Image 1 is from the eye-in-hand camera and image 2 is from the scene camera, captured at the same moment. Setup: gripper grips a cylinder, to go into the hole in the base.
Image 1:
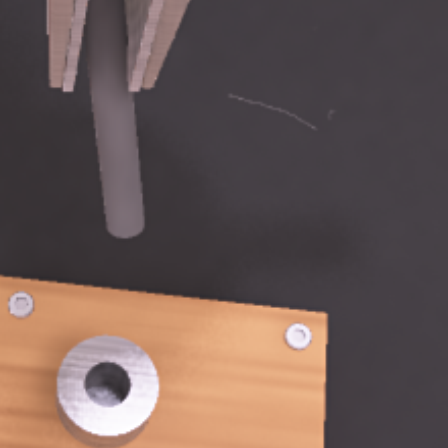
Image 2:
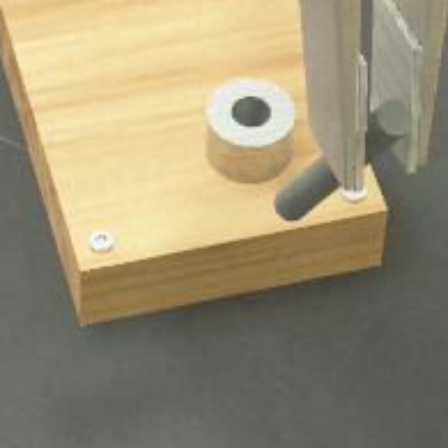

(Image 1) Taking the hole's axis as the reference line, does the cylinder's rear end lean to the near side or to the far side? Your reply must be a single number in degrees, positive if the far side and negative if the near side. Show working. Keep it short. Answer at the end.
Tip at x=125, y=224
30 mm back along its center line: x=111, y=92
If it were straight, that would be at x=138, y=154
The difference has a component of 65.1 px to the far side
At about 5.58 px/mm, that's 65.1 / 5.58 = 11.7 mm
Its rear end leans asin(11.7 / 30) = 23° that way, so its tip points to the near side
Answer: 23

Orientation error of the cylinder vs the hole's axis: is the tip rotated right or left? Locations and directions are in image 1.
Right

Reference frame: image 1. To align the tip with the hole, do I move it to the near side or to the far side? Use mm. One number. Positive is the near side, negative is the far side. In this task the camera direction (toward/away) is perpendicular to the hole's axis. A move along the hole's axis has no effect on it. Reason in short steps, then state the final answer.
Image 1: tip at x=125, y=224, hole at x=107, y=384
Image 2: tip at x=290, y=204, hole at x=251, y=111
Let g be the gap along the axis, d the offset away from image 1's camera, and s the offset to the right in image 1
s ≈ -2.3 mm
In image 1 it looks 28.5 mm out along the axis: 0.25 g + 0.97 d + 0.02 s = 28.5
In image 2 it looks -17.5 mm out along the axis: 0.64 g - 0.75 d - 0.18 s = -17.5
Solving: g = 5.0 mm, d = 28.1 mm
Answer: 28.1
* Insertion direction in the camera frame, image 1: [-0.01, 0.39, 0.92]
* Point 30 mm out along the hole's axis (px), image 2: x=257, y=13
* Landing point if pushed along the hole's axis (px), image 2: x=289, y=220
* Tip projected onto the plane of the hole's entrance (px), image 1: x=123, y=235

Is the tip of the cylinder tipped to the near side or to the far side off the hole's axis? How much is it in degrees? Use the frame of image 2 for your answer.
Far side, 20°
